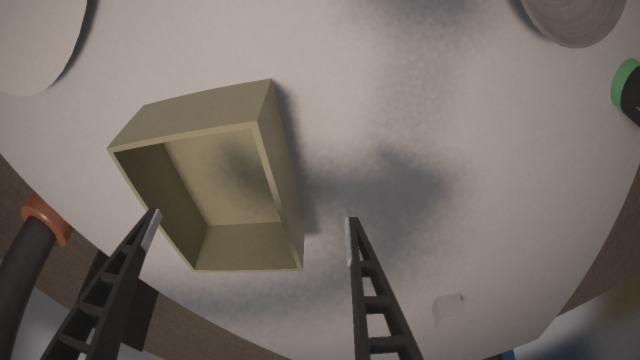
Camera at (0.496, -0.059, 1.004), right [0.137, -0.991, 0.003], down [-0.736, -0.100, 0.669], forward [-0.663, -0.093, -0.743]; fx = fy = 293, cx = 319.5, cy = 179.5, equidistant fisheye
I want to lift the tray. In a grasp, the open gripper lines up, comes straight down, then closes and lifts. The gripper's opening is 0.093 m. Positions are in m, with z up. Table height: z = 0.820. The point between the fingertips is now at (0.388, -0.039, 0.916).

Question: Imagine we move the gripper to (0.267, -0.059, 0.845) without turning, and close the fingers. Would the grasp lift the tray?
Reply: No

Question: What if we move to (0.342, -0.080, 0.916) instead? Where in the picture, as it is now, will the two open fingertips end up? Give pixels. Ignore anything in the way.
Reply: (243, 269) and (394, 272)

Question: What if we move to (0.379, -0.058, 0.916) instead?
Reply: (197, 228) and (377, 235)
